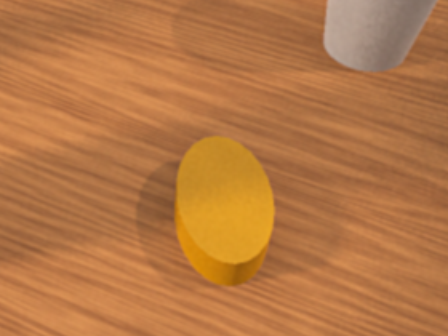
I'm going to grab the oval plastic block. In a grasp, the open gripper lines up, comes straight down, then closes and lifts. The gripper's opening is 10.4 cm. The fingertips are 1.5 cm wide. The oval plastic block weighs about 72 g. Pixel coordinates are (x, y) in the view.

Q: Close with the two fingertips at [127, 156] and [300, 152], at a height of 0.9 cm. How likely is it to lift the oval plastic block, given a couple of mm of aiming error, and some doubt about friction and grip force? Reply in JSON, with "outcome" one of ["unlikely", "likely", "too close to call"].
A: {"outcome": "too close to call"}
